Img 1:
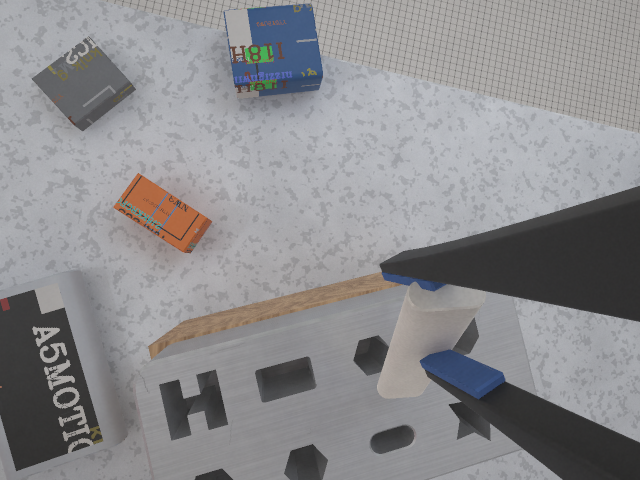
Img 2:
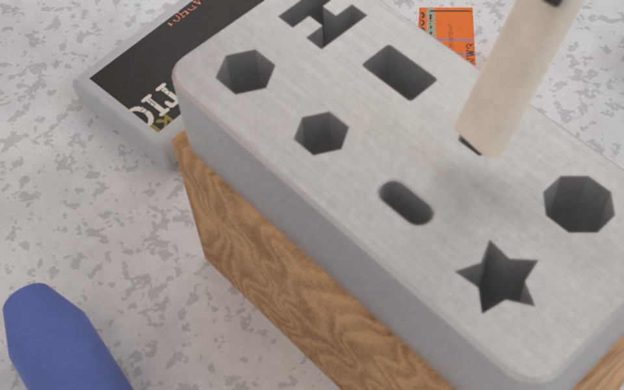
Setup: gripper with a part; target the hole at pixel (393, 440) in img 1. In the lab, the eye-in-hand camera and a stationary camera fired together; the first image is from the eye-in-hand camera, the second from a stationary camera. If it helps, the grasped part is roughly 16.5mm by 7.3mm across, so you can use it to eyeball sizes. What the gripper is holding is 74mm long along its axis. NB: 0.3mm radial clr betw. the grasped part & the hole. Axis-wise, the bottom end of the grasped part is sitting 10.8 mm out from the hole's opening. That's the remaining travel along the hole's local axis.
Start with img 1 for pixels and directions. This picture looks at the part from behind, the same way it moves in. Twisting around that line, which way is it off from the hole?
Clockwise.

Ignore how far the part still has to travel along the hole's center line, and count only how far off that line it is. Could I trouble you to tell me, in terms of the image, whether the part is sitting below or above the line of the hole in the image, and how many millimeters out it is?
Above, 22 mm

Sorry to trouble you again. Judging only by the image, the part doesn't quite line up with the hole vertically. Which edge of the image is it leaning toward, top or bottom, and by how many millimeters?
Top, 22 mm

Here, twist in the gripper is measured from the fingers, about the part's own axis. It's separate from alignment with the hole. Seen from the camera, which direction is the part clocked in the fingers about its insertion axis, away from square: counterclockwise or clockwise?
clockwise

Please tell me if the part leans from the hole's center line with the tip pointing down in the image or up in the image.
Down

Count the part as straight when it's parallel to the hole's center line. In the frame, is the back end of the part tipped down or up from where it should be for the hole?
up

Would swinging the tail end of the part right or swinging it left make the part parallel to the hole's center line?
Right

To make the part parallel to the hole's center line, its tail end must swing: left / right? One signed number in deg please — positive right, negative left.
7
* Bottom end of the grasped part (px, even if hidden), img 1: [400, 387]
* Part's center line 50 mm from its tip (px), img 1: [425, 335]
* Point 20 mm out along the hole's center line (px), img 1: [410, 465]
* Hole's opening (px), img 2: [405, 201]
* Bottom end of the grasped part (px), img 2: [476, 141]
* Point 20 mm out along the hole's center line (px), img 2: [408, 158]
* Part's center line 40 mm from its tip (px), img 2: [545, 8]
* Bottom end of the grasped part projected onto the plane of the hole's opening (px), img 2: [473, 165]
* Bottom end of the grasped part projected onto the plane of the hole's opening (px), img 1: [391, 378]
